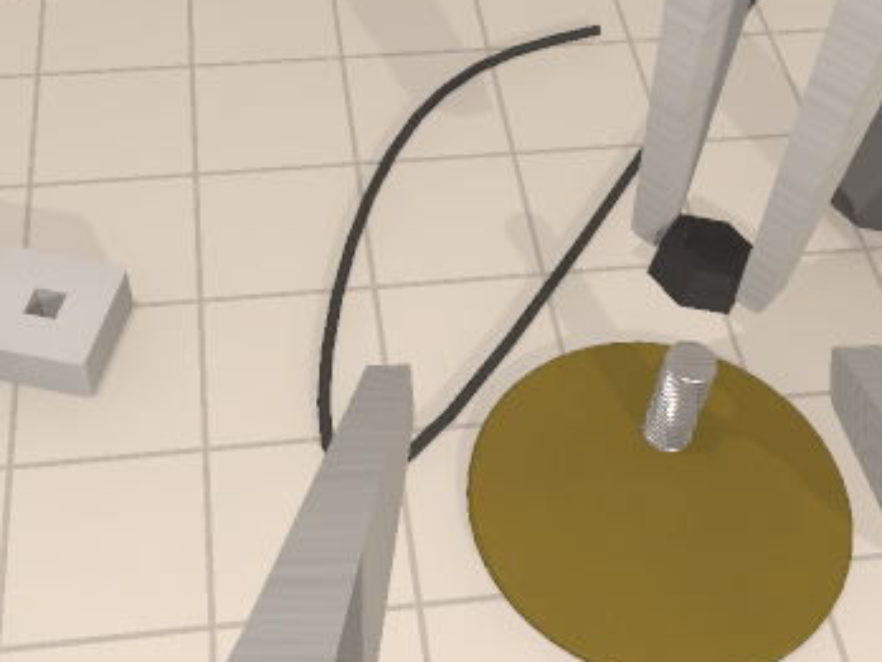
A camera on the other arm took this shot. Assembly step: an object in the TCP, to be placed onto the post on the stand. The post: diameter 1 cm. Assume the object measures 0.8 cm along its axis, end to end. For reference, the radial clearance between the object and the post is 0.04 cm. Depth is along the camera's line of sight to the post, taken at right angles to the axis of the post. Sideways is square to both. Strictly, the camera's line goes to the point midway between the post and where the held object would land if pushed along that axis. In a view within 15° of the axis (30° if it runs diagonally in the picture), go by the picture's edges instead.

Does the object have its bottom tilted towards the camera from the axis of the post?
yes
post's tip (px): [691, 360]
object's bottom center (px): [694, 281]
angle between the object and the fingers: 16 degrees
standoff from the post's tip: 15.2 mm

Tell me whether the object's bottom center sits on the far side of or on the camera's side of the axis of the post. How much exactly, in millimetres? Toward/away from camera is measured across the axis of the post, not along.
far side, 5.2 mm
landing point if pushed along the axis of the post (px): [678, 333]

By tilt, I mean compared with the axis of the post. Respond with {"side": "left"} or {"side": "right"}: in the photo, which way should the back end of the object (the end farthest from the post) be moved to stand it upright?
{"side": "left"}

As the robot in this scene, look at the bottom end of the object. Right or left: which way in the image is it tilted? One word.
left

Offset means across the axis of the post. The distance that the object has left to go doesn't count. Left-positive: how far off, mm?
4.0 mm
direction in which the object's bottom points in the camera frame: [-0.23, 0.73, 0.64]
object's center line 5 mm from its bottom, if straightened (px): [700, 263]
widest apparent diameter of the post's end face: 53 px
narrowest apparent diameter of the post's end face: 40 px
